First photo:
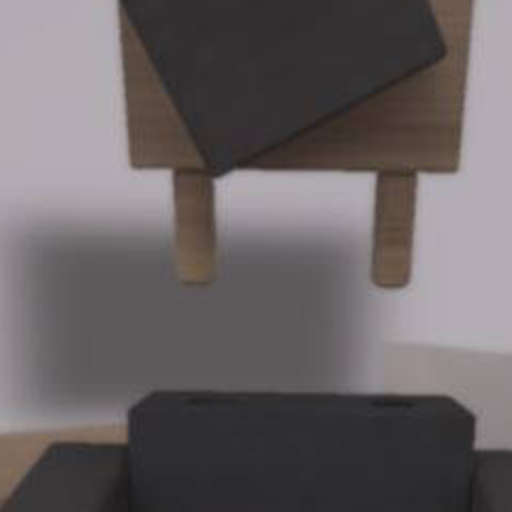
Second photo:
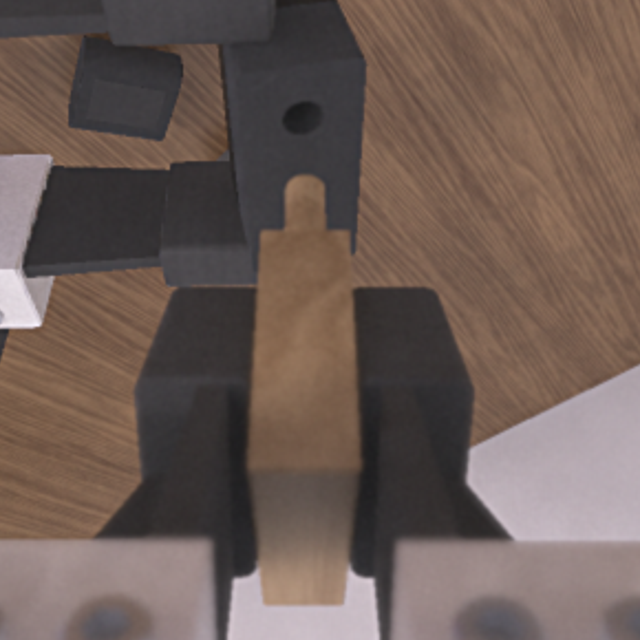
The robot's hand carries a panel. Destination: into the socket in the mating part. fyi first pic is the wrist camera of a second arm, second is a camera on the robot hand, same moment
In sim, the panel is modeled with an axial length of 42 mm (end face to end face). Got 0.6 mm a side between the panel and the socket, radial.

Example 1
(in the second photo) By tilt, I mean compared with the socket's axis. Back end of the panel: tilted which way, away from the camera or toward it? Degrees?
Toward the camera, 3°
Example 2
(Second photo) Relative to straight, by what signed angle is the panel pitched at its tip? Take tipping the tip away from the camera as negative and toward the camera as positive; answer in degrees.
-3°
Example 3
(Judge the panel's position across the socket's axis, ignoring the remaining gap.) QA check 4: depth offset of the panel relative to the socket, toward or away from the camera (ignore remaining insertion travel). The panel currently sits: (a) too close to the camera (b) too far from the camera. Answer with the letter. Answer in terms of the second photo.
a
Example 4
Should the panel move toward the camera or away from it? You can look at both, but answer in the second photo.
away
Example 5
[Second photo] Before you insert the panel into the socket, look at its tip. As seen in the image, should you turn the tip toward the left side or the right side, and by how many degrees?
The left side, 12 degrees
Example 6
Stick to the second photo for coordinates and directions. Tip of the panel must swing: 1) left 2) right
1
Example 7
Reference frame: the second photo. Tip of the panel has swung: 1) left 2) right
2
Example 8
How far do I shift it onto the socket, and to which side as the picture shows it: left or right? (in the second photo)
2.8 mm to the right
